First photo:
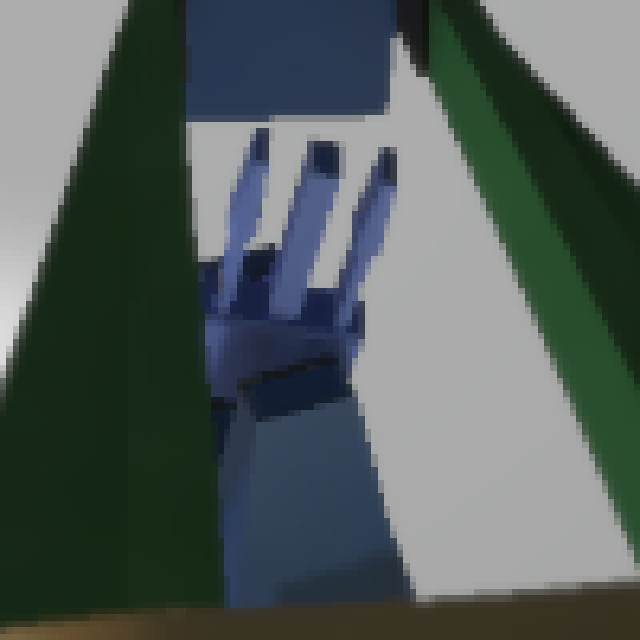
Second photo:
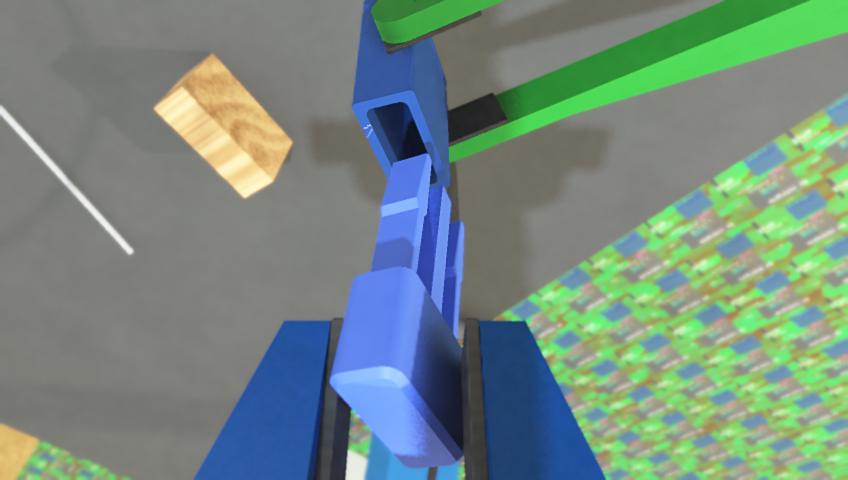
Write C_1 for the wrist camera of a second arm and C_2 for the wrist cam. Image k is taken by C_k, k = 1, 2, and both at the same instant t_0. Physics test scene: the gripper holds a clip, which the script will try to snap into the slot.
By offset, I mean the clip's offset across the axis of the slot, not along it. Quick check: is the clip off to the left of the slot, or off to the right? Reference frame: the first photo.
It's off to the right.
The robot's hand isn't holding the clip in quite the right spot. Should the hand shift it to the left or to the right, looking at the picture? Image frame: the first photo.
It should shift it to the left.
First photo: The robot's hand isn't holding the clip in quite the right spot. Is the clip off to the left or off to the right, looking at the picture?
It's off to the right.
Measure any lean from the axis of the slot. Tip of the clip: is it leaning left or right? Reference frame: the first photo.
Right.
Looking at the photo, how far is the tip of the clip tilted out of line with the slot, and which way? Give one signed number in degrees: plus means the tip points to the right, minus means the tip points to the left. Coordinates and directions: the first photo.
9.3°
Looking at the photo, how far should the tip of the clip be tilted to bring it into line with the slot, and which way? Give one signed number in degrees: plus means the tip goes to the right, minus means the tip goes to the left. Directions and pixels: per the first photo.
-9.3°
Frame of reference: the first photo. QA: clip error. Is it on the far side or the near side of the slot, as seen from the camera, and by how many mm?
Near side, 3 mm
